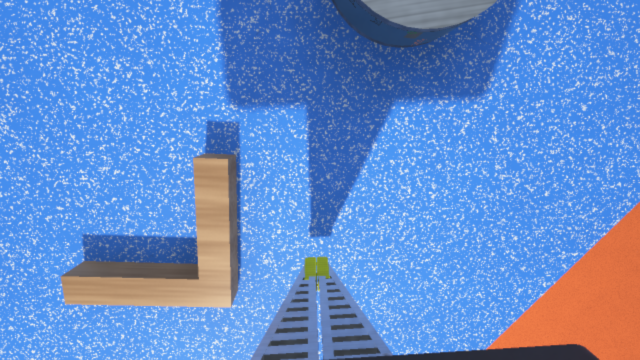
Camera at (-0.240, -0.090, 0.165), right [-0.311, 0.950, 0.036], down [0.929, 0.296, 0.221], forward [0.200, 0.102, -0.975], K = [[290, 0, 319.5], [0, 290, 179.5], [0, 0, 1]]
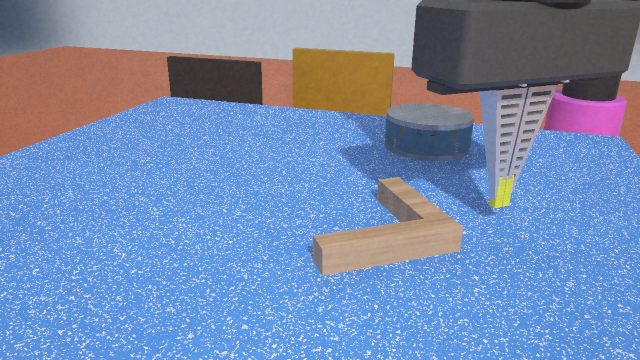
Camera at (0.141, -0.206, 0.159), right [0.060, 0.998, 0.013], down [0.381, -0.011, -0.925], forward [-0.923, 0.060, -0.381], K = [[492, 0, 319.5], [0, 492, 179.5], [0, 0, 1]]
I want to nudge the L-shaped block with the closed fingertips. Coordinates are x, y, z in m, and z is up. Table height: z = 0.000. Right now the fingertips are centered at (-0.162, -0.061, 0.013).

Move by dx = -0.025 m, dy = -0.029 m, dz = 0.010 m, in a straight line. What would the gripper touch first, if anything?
Nothing

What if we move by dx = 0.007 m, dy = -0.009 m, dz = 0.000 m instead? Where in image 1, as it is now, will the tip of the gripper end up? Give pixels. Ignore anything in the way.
(298, 268)

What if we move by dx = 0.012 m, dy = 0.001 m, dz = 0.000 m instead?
(311, 281)

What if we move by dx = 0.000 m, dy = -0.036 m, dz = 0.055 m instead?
(228, 309)
